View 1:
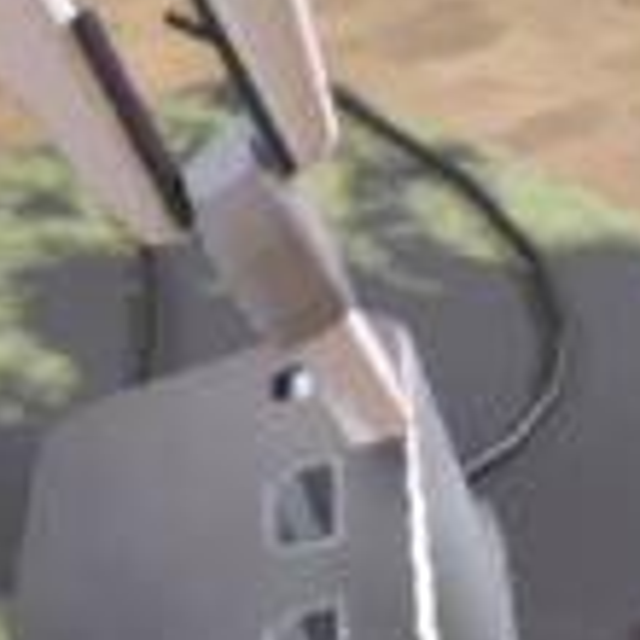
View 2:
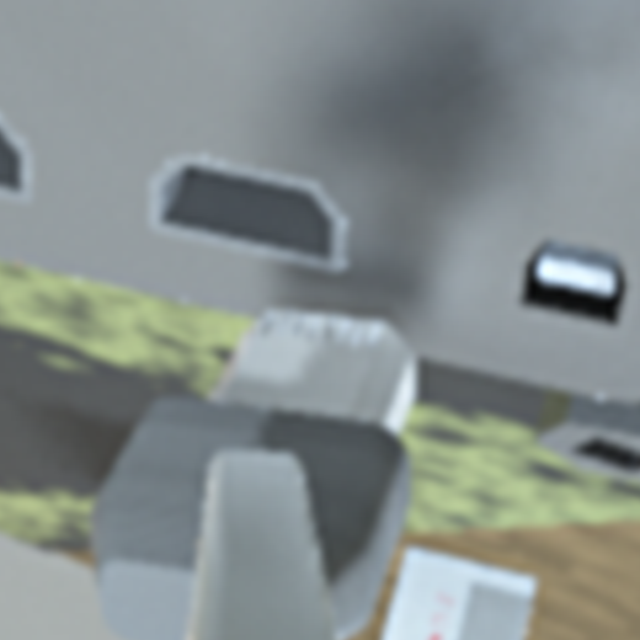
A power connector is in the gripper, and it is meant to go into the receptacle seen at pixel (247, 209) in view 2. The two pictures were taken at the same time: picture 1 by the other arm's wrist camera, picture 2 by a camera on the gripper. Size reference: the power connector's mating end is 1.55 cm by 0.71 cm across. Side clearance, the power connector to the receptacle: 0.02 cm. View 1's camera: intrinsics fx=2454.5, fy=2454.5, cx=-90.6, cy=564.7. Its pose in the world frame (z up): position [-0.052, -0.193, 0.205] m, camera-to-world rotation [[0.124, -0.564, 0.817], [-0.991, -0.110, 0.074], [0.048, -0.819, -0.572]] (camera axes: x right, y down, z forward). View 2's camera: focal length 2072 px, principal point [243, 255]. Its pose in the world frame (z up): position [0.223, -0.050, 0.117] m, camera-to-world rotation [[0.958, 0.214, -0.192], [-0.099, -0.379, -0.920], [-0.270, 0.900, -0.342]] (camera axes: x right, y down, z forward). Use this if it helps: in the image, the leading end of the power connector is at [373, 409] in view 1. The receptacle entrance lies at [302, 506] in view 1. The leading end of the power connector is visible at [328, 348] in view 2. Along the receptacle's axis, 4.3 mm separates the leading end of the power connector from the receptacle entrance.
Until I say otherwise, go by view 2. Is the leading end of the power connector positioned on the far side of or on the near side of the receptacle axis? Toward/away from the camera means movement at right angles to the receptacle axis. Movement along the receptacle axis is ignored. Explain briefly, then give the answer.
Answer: View 2: leading end at [328, 348], receptacle at [247, 209]
View 1: leading end at [373, 409], receptacle at [302, 506]
Let g be the gap along the axis, d the offset away from view 2's camera, and s the offset to the right in view 2
s ≈ 11.5 mm
In view 2 it looks 8.1 mm out along the axis: 0.67 g + 0.74 d - 0.03 s = 8.1
In view 1 it looks 7.2 mm out along the axis: 0.86 g - 0.23 d + 0.46 s = 7.2
Solving: g = 4.2 mm, d = 7.6 mm
=> far side
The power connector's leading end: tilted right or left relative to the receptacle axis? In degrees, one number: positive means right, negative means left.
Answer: 3
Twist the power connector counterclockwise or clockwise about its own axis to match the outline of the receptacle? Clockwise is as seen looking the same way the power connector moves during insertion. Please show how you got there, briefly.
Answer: Across its leading end, its midline runs from [245, 338] to [414, 359]
Matched to the receptacle, that would run from [245, 328] to [413, 368]
So it's rolled about 8° counterclockwise
=> clockwise
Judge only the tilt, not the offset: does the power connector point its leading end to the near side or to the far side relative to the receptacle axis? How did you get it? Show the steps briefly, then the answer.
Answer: If it were straight, the power connector would be seen about 45° from end-on
It's seen about 36° from end-on
Its rear end leans 45 - 36 = 9° to the near side, so its leading end points to the far side
=> far side
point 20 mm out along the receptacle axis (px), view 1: [241, 365]
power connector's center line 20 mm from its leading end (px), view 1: [290, 275]
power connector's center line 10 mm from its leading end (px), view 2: [299, 411]
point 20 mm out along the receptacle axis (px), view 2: [176, 359]
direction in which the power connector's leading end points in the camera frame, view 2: [0.28, -0.50, 0.82]
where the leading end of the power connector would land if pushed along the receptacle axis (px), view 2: [340, 317]
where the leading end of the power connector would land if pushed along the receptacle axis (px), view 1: [385, 438]
